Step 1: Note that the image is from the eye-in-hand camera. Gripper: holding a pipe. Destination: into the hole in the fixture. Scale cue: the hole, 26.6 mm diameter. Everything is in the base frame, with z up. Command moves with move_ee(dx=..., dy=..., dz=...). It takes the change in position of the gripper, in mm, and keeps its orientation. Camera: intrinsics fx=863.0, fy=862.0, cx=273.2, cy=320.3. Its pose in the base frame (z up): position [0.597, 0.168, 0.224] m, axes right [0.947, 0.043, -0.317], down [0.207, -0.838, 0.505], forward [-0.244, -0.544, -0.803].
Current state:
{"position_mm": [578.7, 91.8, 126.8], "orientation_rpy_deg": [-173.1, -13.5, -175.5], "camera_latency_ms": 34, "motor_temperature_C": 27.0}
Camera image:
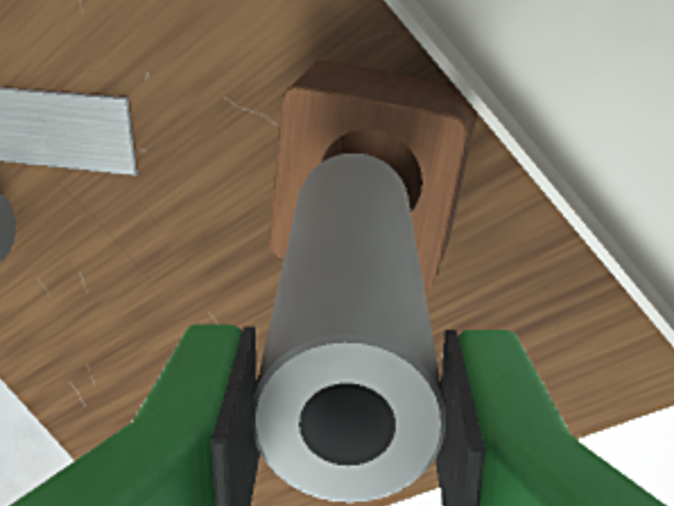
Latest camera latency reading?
34 ms

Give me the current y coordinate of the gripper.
91.8 mm

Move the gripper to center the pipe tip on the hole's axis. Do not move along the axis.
move_ee(dx=0.0, dy=-0.1, dz=0.0)

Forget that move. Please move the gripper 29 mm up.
move_ee(dx=0.0, dy=0.0, dz=29.0)
